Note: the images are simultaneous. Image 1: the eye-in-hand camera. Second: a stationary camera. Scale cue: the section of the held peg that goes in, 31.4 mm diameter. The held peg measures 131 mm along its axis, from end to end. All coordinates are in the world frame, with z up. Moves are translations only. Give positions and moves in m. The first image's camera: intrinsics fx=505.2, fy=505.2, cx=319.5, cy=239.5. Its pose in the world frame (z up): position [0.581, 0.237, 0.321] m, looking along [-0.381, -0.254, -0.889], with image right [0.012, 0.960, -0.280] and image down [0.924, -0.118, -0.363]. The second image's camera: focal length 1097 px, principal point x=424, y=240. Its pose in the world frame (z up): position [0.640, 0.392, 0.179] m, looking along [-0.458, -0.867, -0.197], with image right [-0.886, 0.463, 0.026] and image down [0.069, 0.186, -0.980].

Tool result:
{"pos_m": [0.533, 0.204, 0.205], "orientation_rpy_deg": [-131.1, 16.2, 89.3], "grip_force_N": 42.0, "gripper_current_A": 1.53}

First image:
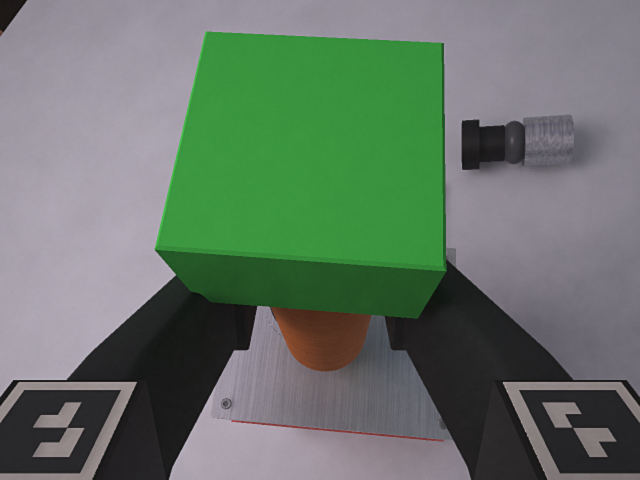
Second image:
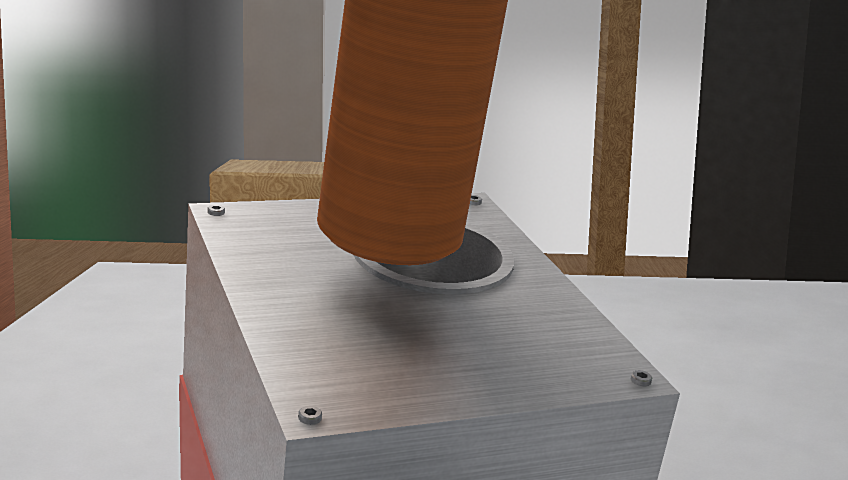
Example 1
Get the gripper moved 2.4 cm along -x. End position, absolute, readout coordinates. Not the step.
[0.509, 0.204, 0.205]
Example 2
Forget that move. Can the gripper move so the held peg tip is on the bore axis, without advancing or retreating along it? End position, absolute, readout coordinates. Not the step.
[0.517, 0.197, 0.207]
